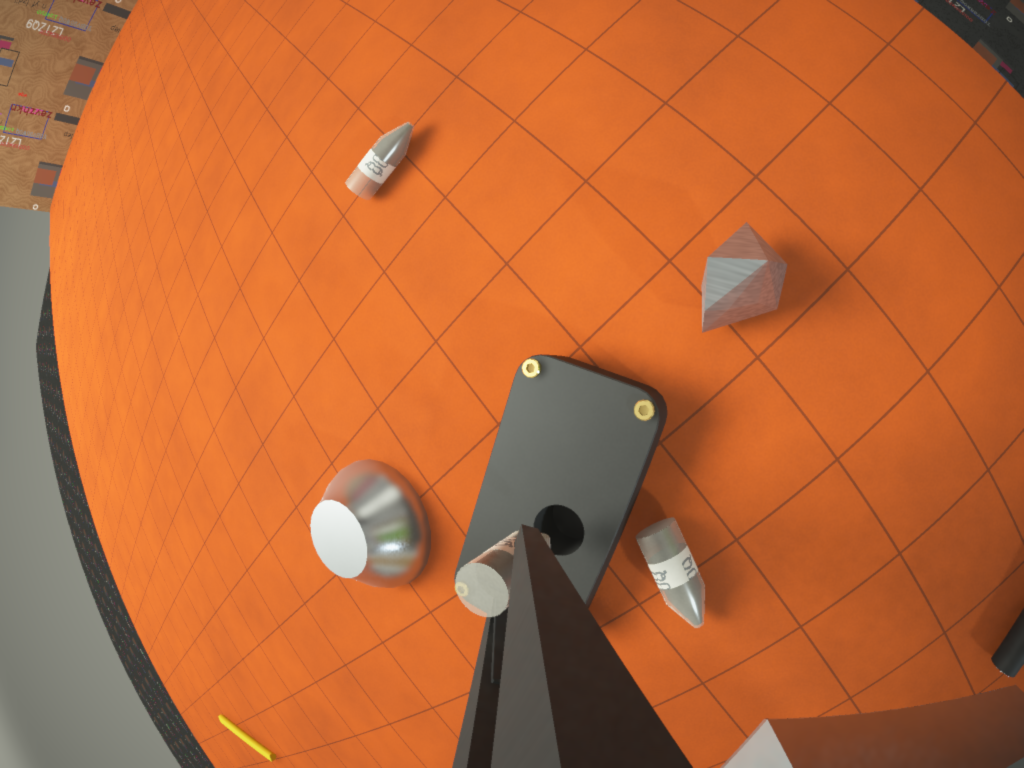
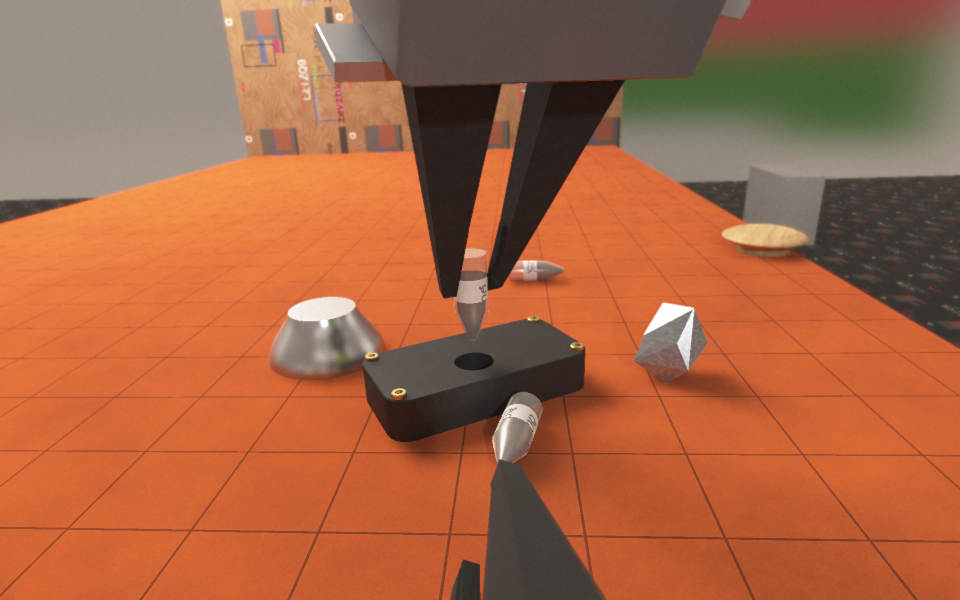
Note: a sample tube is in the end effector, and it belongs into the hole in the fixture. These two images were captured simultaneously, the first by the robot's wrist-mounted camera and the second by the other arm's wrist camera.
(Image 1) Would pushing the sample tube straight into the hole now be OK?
Yes. It's lined up and straight, so slide it straight in.
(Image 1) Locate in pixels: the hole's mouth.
(558, 530)
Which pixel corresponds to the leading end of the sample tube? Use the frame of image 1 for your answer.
(544, 539)
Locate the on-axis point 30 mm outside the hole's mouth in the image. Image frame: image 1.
(519, 563)
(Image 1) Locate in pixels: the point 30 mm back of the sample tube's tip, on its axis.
(499, 575)
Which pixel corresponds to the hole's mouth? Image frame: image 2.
(474, 361)
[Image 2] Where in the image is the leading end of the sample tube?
(472, 339)
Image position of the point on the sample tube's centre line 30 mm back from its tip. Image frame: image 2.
(470, 274)
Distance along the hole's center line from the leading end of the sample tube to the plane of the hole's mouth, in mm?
10 mm
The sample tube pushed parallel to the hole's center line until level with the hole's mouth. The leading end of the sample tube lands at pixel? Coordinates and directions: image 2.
(473, 360)
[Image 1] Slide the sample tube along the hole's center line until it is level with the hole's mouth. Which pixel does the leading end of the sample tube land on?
(556, 529)
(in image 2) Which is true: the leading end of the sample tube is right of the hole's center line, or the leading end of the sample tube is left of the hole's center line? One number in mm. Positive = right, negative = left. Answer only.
0
